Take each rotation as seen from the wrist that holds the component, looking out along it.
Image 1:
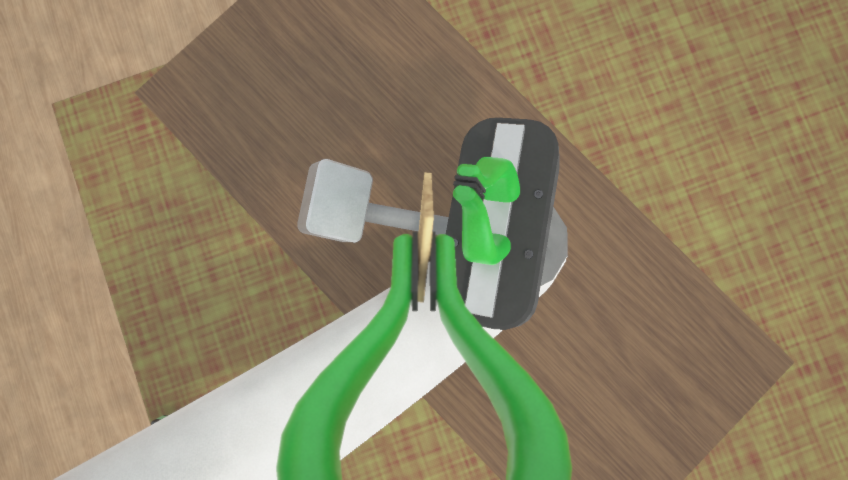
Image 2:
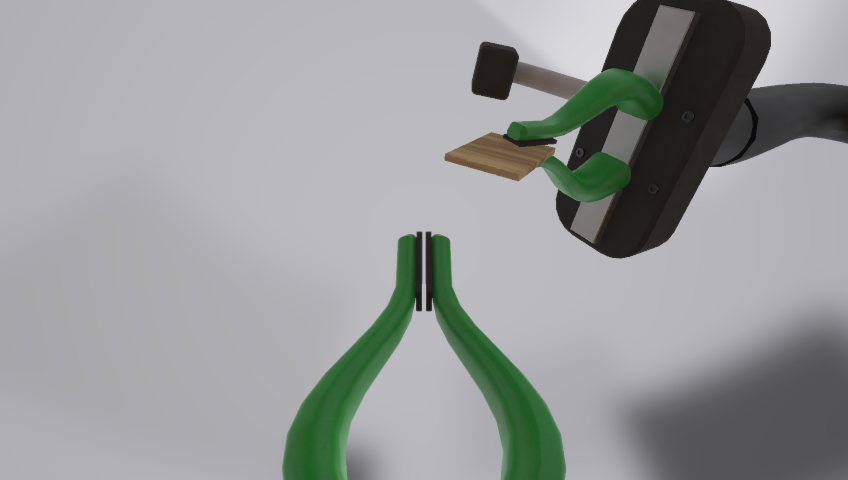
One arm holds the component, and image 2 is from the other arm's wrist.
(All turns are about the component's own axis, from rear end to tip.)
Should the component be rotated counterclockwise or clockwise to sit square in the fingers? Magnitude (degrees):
counterclockwise, 5°
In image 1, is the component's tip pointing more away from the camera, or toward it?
away
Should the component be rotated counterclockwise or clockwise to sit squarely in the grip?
counterclockwise
